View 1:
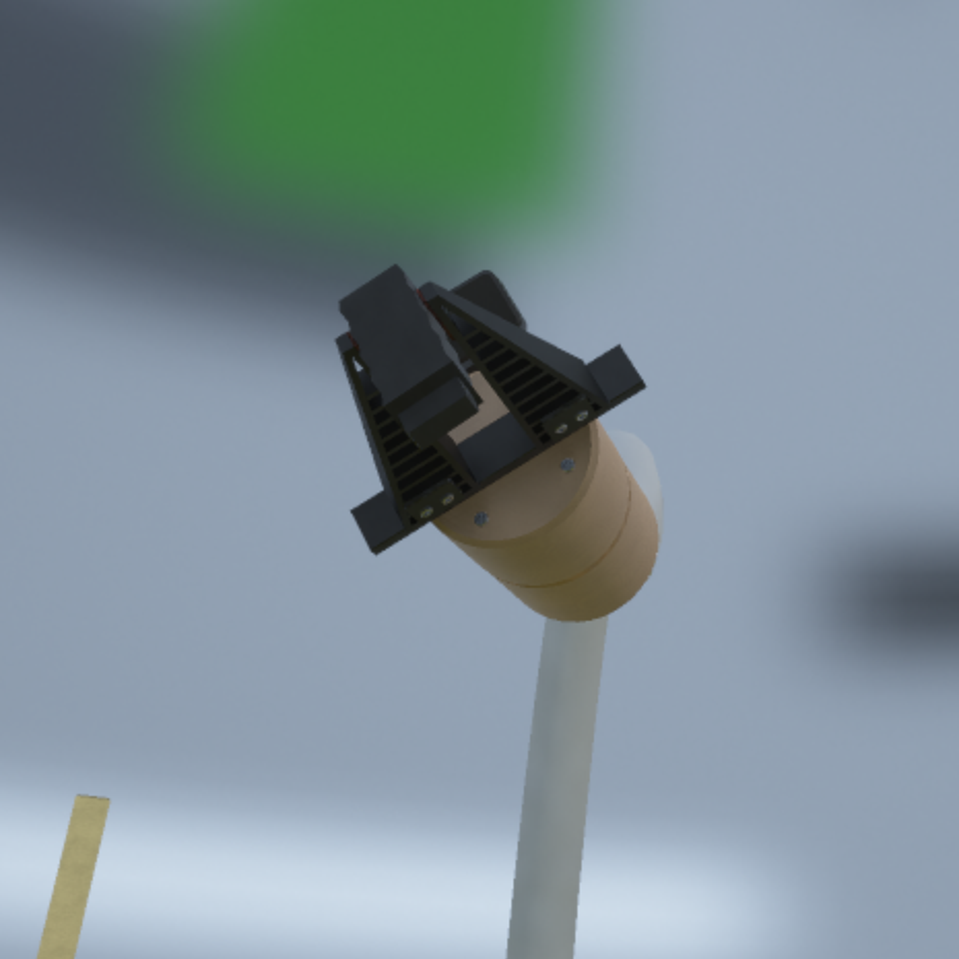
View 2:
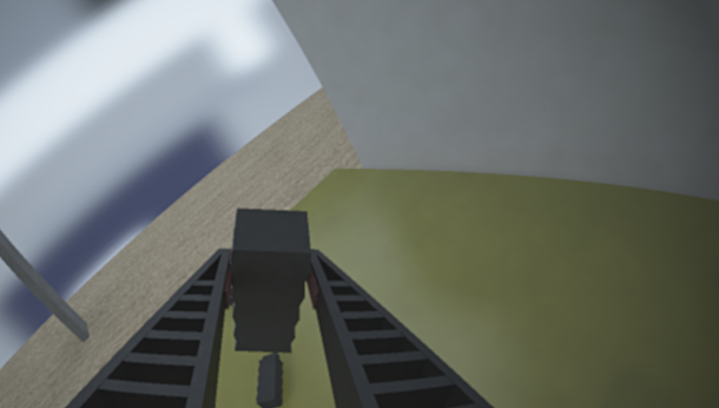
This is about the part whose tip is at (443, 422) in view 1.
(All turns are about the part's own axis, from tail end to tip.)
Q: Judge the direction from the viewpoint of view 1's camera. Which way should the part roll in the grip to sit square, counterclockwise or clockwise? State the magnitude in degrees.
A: Clockwise, 1.7°
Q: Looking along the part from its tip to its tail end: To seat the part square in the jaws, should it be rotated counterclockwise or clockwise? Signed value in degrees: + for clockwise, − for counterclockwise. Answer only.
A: 1.7
